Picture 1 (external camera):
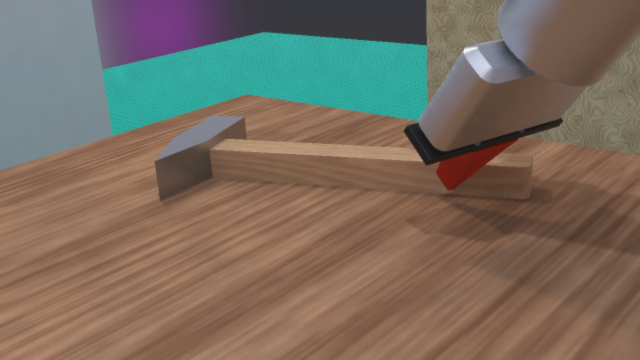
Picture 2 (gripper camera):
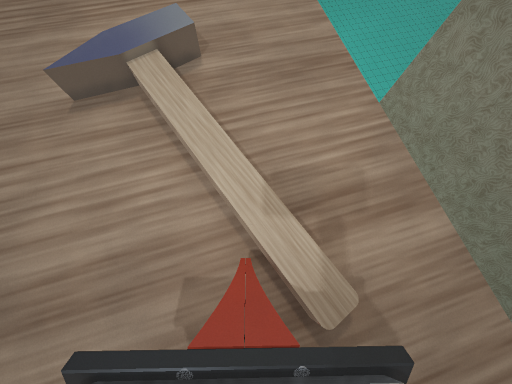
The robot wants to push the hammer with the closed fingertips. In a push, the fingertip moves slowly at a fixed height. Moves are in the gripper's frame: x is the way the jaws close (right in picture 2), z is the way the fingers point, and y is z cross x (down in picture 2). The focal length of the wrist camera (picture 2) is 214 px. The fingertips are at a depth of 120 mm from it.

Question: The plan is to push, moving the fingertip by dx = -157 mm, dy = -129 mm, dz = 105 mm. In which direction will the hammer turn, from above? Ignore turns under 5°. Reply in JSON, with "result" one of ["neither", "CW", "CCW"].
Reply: {"result": "CW"}

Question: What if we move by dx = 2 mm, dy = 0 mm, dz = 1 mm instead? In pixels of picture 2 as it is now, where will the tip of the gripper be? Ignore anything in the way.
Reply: [248, 266]

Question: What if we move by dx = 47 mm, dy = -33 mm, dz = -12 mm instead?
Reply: [347, 227]

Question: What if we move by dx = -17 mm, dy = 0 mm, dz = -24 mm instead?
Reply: [206, 302]
